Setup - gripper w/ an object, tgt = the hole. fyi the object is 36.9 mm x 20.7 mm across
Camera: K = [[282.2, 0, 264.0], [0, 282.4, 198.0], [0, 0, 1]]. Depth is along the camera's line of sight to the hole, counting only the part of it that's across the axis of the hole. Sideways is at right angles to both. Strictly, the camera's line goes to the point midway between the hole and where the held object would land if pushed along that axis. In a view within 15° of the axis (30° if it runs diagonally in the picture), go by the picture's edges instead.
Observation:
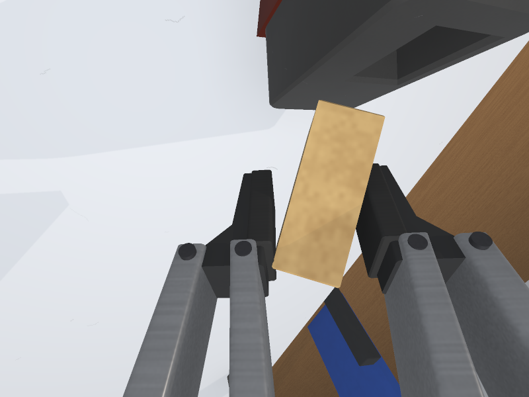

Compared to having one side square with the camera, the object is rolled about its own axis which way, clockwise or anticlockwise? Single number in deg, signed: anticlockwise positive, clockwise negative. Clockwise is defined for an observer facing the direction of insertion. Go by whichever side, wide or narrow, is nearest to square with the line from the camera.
-6
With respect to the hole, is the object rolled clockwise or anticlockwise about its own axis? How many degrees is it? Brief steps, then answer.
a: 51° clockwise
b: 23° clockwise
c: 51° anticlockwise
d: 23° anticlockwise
Across its leading end, its midline runs from (313, 120) to (365, 133)
Matched to the hole, that would run from (317, 117) to (360, 136)
So it's rolled about 23° anticlockwise
Answer: d
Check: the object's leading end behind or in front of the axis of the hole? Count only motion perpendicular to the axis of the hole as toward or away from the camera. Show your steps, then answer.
Leading end at (339, 126), hole at (412, 62)
Gap along the axis ≈ 25.7 mm
Pushed straight in, it lands at (336, 55)
Its miss has a component of 21.9 px toward the viewer
Scale that way ≈ 1.0 px/mm
Offset = 21.9 / 1.0 = 21.9 mm
Answer: In front
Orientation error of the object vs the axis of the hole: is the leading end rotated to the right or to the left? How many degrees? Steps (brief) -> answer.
Leading end at (339, 126)
50 mm back along its center line: (303, 258)
If it were straight, that would be at (344, 259)
The difference has a component of 35.4 px to the left
At about 2.72 px/mm, that's 35.4 / 2.72 = 13.0 mm
Its back end leans asin(13.0 / 50) = 15° that way, so its leading end points to the right
Answer: Right, 15°
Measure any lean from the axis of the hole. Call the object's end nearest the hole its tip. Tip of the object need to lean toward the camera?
Yes
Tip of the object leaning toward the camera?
No
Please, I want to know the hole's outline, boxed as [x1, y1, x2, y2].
[350, 29, 494, 83]
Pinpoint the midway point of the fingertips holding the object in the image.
(313, 189)
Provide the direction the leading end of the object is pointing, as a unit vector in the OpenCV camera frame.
[0.28, -0.96, 0.06]
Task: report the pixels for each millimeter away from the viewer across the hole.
1.0
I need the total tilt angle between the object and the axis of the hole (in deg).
20°
